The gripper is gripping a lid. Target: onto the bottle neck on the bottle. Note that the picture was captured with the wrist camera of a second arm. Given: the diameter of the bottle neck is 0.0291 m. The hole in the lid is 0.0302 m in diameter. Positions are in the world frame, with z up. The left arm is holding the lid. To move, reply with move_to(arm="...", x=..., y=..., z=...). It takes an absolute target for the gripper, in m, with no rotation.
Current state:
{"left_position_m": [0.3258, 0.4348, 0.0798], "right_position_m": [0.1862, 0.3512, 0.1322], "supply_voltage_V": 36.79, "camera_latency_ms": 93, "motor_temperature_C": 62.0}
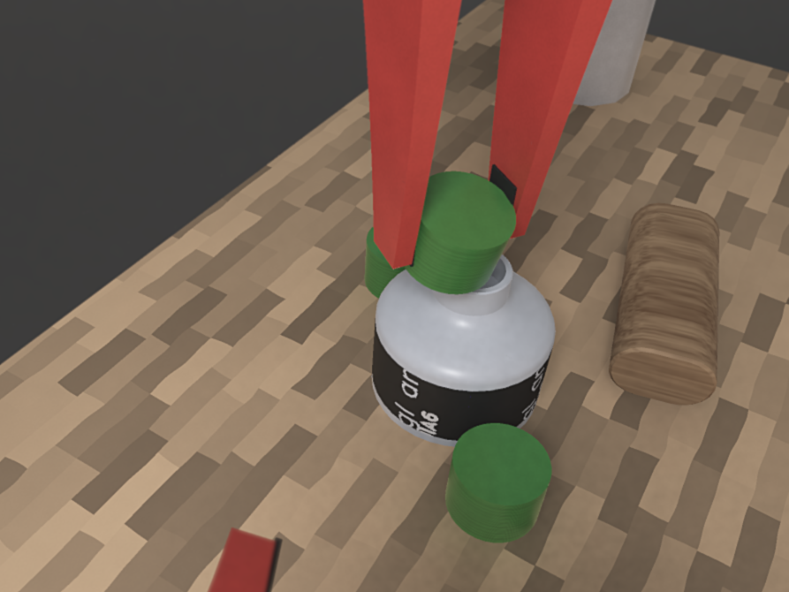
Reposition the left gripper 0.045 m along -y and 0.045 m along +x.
move_to(arm="left", x=0.3708, y=0.3898, z=0.0798)

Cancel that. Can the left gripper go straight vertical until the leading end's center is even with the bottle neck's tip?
move_to(arm="left", x=0.3258, y=0.4348, z=0.0686)
